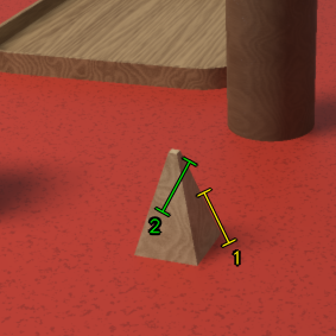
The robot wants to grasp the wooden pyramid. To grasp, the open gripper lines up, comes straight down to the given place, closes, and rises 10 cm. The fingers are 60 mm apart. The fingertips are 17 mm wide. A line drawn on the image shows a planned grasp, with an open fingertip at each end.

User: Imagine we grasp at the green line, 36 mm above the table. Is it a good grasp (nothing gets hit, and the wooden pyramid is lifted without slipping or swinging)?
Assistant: Yes
